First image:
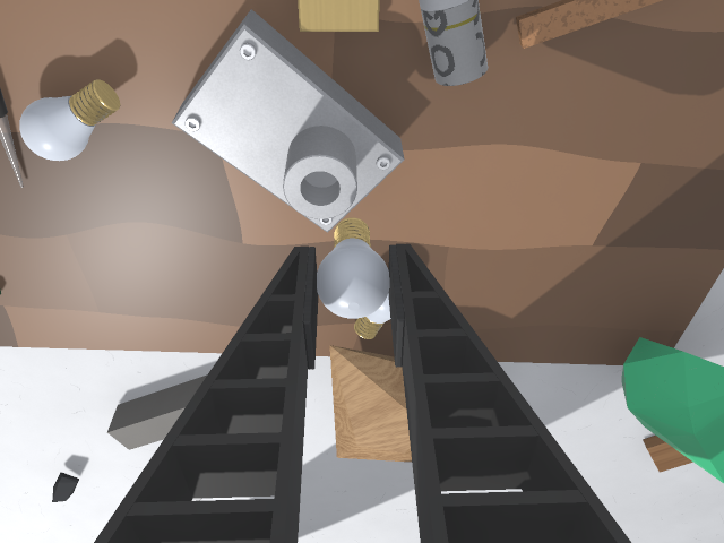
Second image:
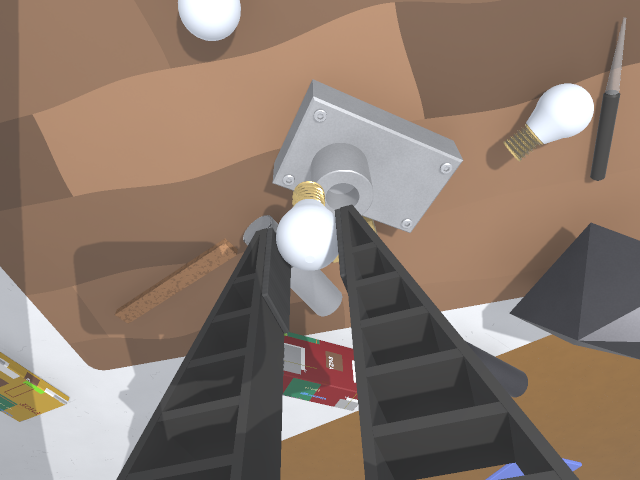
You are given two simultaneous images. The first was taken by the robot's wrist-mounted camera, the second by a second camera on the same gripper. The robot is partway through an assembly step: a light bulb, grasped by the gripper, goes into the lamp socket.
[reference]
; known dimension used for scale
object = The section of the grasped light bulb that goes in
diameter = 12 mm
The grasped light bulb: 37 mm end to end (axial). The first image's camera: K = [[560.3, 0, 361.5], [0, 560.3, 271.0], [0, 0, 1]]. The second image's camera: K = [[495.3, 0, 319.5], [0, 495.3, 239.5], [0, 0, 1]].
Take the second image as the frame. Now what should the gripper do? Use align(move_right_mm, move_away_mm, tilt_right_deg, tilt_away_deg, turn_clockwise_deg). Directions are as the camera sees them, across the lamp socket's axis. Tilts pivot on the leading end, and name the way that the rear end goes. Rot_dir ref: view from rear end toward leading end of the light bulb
align(12.8, 8.6, 0, 0, 0)
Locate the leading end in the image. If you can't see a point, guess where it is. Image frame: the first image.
(352, 231)
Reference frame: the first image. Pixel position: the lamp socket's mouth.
(320, 188)
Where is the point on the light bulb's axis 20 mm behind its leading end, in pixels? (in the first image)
(352, 269)
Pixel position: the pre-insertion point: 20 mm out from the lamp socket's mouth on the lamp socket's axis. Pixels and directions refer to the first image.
(318, 223)
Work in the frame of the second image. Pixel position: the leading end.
(308, 193)
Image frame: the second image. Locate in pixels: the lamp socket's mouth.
(342, 197)
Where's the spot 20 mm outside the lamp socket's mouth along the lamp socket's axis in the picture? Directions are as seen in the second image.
(345, 228)
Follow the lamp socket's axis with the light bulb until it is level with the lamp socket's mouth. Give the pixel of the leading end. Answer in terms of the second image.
(308, 181)
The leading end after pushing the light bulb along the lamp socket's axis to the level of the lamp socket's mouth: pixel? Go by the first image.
(351, 217)
